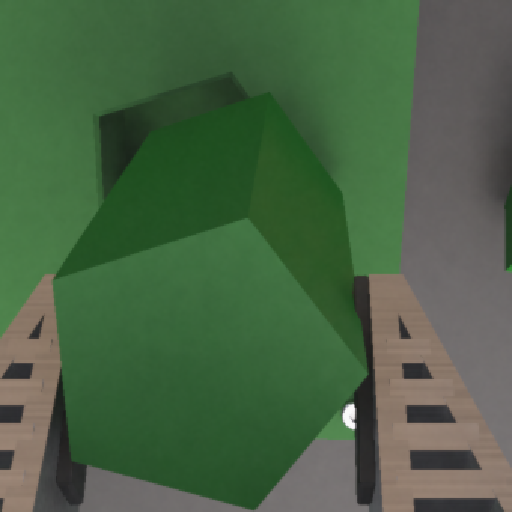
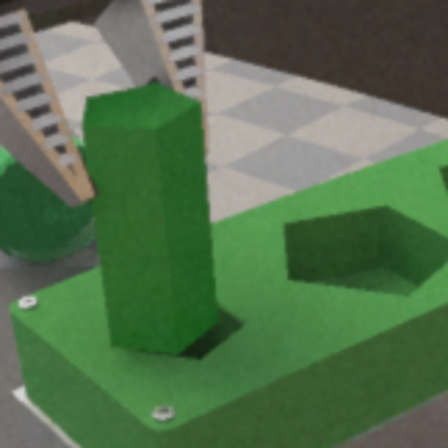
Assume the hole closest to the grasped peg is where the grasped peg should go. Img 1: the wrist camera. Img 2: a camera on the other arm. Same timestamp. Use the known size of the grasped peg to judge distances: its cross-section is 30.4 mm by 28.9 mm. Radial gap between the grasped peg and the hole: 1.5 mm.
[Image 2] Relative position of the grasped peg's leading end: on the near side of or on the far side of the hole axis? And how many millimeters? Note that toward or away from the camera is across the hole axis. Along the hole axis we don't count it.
Near side, 3.8 mm

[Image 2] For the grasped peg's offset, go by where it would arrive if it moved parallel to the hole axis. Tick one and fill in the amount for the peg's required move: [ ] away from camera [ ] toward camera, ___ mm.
Away from camera, 3.8 mm

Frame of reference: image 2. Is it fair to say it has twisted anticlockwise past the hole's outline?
Yes

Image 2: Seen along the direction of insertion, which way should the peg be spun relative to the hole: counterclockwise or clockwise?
It should be spun clockwise.

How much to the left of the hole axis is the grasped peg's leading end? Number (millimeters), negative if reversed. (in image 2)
5.9
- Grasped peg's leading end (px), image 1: [238, 193]
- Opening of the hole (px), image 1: [194, 188]
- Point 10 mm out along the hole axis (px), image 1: [188, 205]
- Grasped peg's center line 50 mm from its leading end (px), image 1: [212, 313]
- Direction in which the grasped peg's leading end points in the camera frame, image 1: [0.00, -0.41, 0.91]
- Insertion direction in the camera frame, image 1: [0.00, -0.41, 0.91]
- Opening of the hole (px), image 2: [181, 324]
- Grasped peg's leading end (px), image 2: [159, 325]
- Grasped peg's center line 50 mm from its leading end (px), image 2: [142, 161]
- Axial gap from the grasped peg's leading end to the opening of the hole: 3.1 mm
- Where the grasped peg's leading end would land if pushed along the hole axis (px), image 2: [160, 334]
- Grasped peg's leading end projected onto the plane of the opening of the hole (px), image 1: [239, 187]
